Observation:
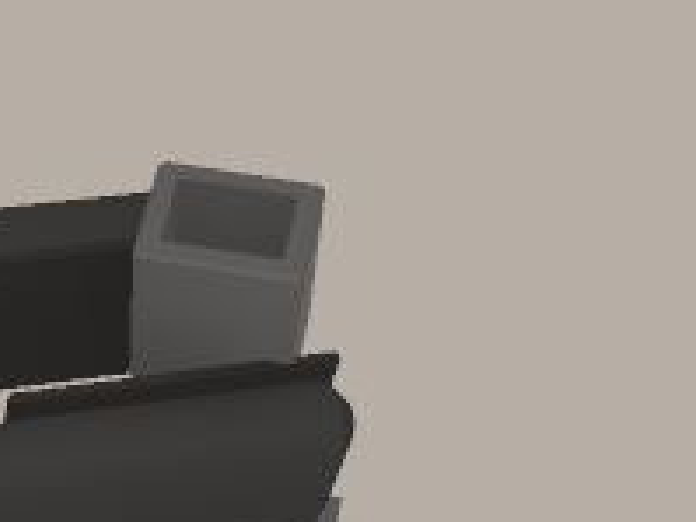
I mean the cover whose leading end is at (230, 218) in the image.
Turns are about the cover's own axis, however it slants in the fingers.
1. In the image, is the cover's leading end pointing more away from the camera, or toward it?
toward
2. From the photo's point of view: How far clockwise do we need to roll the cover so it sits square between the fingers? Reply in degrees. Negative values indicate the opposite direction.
-29
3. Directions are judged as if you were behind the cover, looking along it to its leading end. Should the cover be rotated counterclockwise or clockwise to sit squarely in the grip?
clockwise
